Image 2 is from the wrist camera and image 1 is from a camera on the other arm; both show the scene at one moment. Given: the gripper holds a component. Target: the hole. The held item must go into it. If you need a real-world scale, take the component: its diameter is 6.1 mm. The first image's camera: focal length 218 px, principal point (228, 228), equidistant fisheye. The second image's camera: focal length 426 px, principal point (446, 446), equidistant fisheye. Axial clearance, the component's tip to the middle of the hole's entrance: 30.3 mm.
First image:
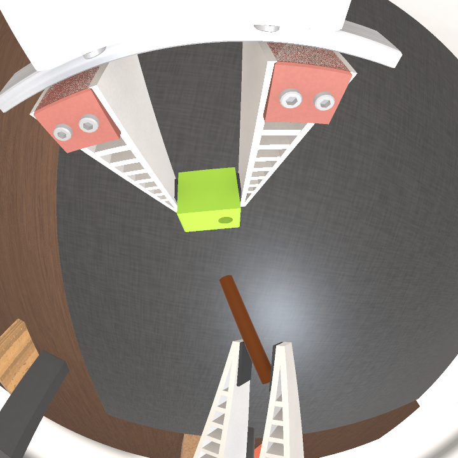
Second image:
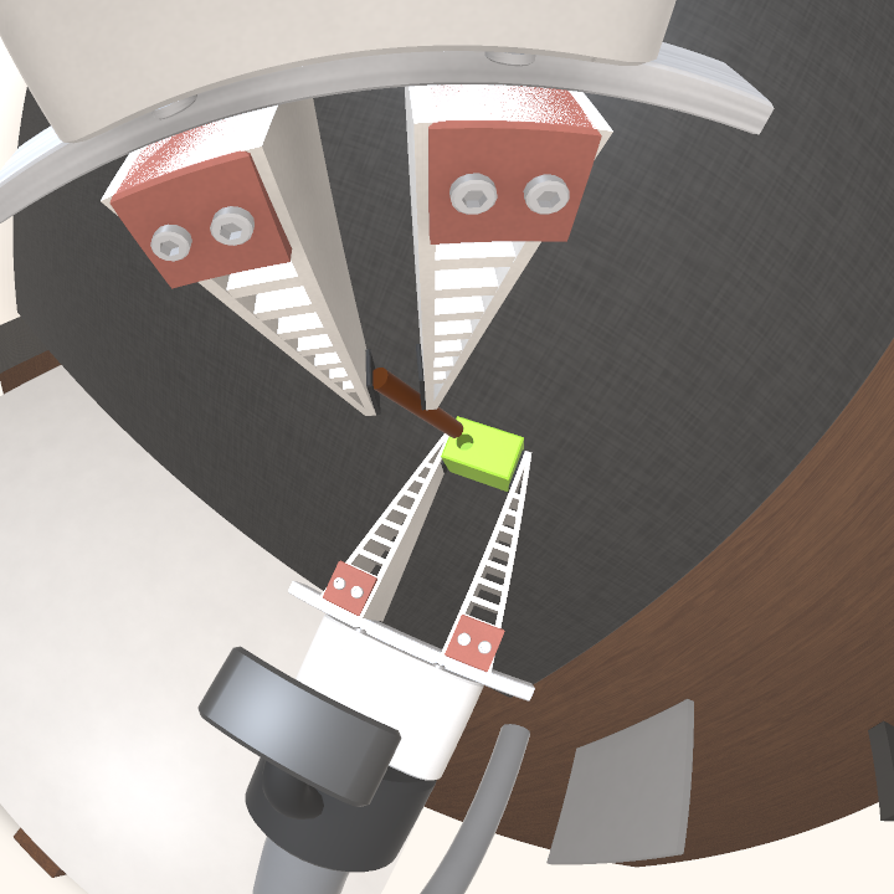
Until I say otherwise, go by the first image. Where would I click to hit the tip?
(225, 278)
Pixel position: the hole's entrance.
(225, 220)
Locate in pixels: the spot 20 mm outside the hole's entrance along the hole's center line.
(229, 258)
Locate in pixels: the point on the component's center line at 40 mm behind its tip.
(263, 367)
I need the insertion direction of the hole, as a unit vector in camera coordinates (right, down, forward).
[-0.09, -0.90, 0.43]
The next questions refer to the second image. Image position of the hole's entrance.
(464, 441)
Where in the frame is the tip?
(455, 429)
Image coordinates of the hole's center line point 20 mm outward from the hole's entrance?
(458, 425)
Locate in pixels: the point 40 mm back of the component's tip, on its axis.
(391, 386)
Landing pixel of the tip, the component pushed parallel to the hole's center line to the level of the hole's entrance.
(465, 454)
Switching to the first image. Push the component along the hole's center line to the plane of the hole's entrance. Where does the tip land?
(220, 215)
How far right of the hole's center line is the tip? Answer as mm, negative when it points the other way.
-2.4
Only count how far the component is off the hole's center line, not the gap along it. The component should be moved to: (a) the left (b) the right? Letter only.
b
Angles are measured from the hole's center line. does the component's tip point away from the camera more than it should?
yes
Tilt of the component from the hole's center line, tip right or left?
left
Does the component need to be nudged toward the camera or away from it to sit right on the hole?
Away from it
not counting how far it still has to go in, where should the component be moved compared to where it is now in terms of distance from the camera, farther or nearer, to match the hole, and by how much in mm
farther, 5.0 mm
